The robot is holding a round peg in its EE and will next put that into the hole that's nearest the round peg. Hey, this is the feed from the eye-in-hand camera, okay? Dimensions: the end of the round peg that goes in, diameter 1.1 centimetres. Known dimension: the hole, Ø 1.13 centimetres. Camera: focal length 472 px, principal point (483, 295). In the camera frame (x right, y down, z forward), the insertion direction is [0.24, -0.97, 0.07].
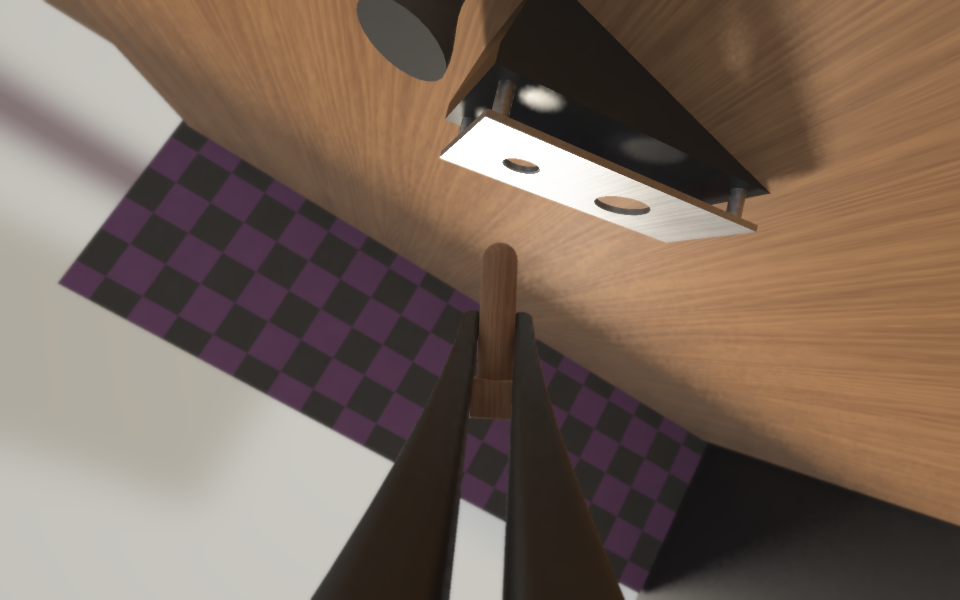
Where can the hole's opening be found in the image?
(521, 166)
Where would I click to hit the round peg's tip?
(500, 243)
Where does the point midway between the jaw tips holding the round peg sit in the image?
(497, 315)
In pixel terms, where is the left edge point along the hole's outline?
(503, 162)
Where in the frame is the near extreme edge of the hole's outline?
(522, 159)
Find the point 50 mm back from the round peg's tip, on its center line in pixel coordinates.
(493, 408)
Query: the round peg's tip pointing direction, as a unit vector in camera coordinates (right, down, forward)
[0.05, -0.99, 0.13]
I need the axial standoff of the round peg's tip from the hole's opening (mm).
25.6 mm
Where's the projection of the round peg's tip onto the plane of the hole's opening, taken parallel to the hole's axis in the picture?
(519, 164)
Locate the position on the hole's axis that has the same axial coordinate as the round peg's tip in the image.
(502, 244)
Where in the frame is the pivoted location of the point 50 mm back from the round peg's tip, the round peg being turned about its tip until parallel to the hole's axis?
(462, 402)
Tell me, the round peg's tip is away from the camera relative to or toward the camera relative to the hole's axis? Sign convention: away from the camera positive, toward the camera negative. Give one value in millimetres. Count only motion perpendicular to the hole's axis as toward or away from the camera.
-1.2
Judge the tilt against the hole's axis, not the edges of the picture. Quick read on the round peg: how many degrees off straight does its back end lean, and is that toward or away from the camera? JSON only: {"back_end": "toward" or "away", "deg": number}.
{"back_end": "toward", "deg": 3}
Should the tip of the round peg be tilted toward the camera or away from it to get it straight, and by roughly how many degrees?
Toward the camera, 3°
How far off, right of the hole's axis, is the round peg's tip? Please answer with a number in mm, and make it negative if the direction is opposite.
-0.5
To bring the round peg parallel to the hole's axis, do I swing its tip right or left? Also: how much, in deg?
right, 11 degrees
